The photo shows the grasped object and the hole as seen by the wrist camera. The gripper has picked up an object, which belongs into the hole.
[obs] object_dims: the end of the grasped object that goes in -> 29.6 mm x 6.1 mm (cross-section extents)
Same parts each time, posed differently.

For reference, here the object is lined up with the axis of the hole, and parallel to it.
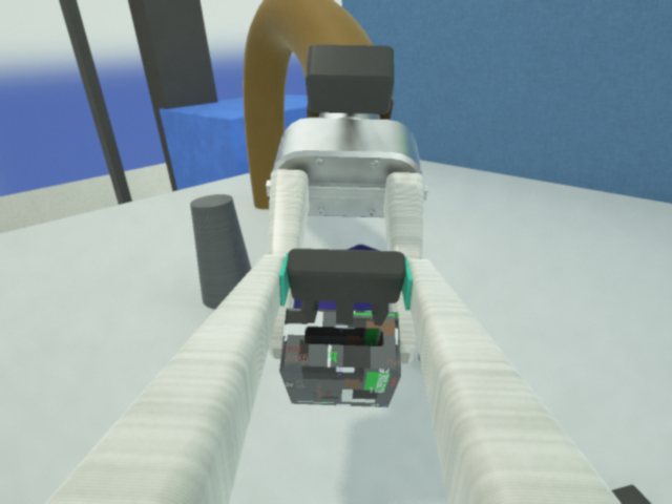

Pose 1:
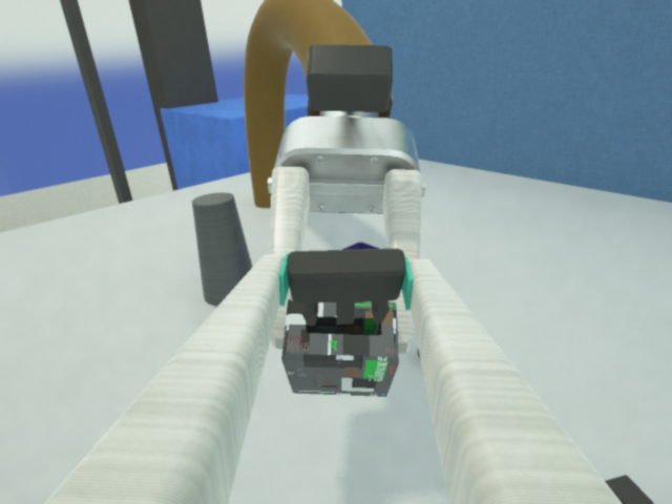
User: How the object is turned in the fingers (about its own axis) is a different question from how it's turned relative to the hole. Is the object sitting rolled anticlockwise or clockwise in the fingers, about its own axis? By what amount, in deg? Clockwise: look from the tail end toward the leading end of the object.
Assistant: Anticlockwise, 4°
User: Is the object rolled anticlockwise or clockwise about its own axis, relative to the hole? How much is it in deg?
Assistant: Anticlockwise, 4°
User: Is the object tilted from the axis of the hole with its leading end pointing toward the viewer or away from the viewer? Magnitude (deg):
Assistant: 0°
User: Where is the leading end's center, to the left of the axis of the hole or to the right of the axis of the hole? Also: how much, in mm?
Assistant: Right, 0.2 mm
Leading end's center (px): x=344, y=316
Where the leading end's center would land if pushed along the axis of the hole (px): x=343, y=339
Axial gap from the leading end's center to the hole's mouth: 22.4 mm
